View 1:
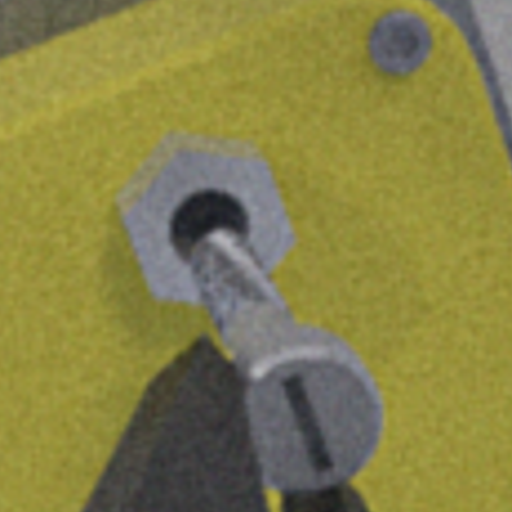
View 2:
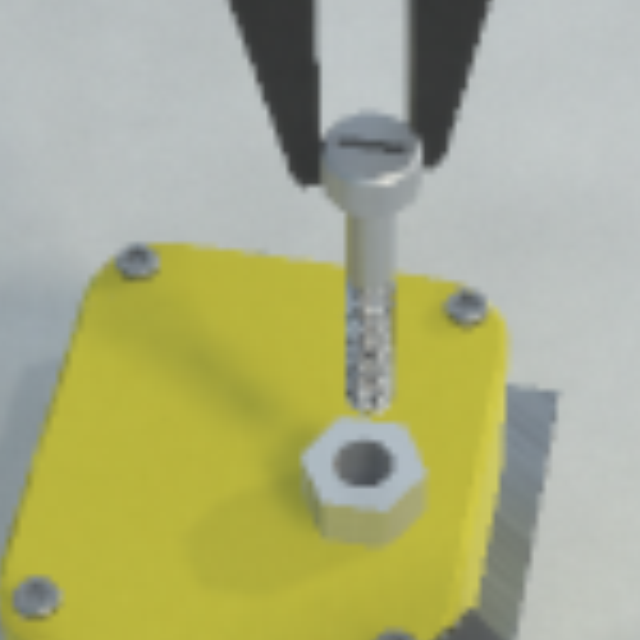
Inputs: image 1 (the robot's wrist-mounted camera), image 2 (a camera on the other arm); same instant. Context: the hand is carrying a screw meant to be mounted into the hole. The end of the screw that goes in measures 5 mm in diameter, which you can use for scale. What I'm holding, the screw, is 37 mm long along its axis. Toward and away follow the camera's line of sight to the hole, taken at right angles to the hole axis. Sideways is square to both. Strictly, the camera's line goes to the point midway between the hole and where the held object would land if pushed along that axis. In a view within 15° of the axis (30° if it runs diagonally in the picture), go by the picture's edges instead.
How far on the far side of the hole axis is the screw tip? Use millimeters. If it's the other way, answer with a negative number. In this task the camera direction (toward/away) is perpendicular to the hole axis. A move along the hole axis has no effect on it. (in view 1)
-0.6
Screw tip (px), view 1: [222, 262]
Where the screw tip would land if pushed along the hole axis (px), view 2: [369, 461]
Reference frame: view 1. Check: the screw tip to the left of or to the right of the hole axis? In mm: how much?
Left, 0.3 mm
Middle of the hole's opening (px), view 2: [363, 463]
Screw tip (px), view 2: [369, 397]
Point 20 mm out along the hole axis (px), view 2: [364, 341]
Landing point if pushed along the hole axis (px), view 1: [203, 225]
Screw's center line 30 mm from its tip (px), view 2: [371, 195]
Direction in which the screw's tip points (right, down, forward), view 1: [-0.07, -0.27, 0.96]
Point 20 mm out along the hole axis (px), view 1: [247, 301]
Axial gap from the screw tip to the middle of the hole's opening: 10.8 mm
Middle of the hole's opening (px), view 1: [209, 229]
